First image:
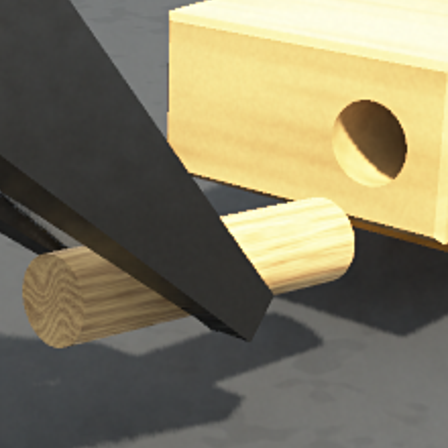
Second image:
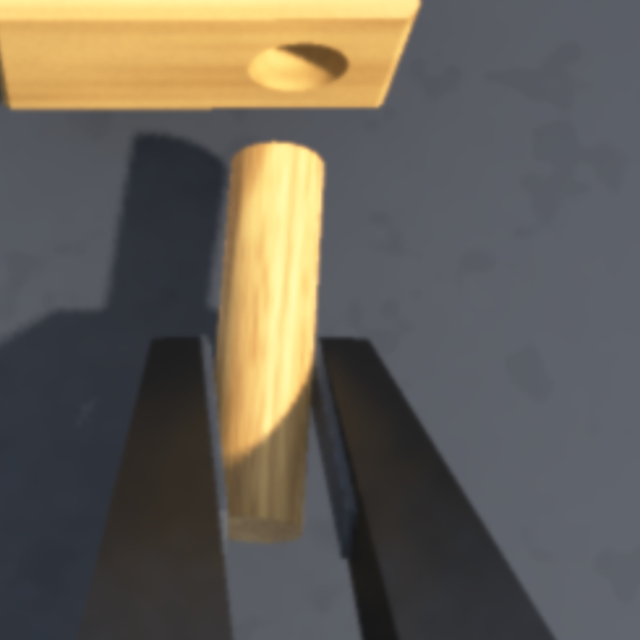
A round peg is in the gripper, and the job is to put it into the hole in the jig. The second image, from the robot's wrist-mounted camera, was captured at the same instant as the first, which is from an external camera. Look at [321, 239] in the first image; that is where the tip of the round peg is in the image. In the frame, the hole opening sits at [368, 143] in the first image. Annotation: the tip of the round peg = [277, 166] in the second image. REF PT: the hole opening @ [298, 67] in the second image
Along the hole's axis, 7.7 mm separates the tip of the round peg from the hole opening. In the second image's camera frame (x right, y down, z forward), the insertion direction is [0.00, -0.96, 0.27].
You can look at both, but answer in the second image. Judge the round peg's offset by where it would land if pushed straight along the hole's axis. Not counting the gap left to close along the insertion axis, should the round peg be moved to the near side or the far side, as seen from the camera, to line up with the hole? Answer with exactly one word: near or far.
near
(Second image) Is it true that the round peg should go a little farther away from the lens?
No
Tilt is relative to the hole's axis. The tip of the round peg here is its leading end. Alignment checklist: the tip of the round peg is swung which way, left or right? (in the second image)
right
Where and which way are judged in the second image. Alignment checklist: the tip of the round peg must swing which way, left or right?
left
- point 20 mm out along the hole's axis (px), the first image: [279, 177]
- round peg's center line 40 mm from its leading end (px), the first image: [108, 288]
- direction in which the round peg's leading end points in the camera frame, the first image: [0.81, -0.19, 0.55]
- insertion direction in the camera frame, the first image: [0.75, -0.30, 0.59]
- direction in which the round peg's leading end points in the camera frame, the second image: [0.10, -0.93, 0.35]
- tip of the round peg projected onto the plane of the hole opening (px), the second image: [275, 112]
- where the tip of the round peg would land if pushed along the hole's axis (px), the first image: [353, 225]
